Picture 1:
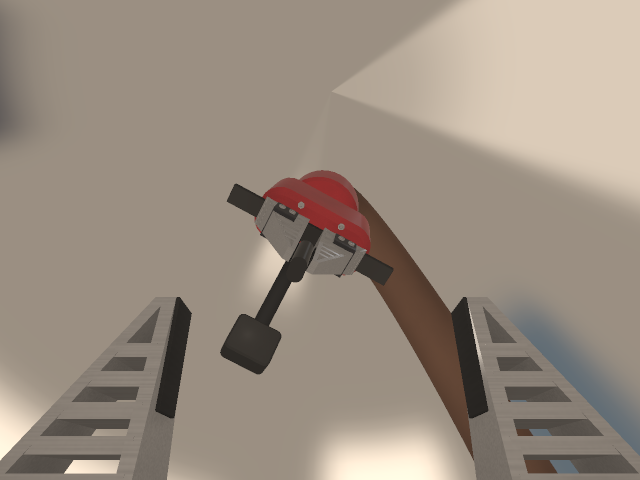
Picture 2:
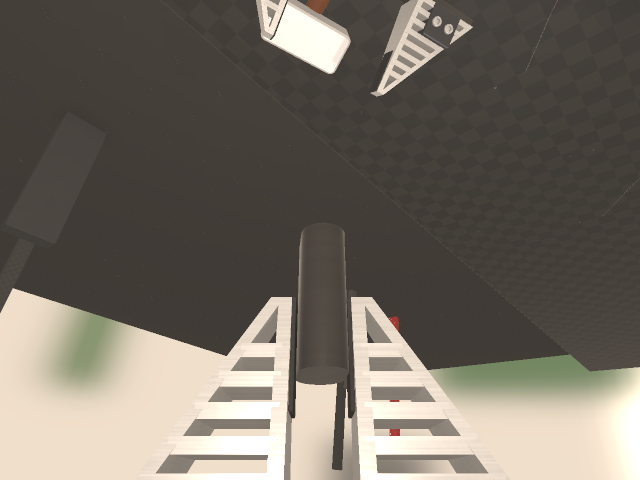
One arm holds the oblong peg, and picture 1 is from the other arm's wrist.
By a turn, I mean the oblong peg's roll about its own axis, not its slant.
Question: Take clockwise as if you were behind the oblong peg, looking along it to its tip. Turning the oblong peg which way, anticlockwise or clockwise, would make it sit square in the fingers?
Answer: anticlockwise

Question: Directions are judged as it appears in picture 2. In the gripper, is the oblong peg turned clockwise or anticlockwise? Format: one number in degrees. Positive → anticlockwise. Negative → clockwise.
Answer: -6.4

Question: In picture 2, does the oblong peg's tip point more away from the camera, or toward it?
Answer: away

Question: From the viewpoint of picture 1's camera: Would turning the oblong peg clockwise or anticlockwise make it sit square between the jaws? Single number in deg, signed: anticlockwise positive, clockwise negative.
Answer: -6.4

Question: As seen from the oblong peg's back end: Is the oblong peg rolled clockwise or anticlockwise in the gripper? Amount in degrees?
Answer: clockwise, 6.4°
